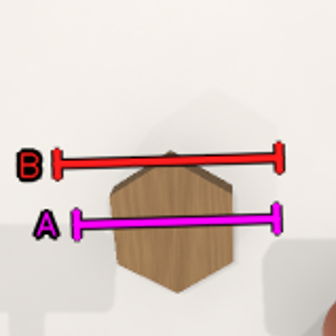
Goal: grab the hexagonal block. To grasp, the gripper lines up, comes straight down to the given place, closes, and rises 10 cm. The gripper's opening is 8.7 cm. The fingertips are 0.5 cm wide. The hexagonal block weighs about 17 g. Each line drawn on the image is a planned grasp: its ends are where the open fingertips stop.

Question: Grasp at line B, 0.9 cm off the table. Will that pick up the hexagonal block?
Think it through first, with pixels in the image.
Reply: Open fingertips: [57, 164] and [279, 157]
Way in: clear.
The fingers overlap it by 0.5 cm from their tips.
They meet a corner or a slope.
That's too steep for friction to hold.
Answer: No.
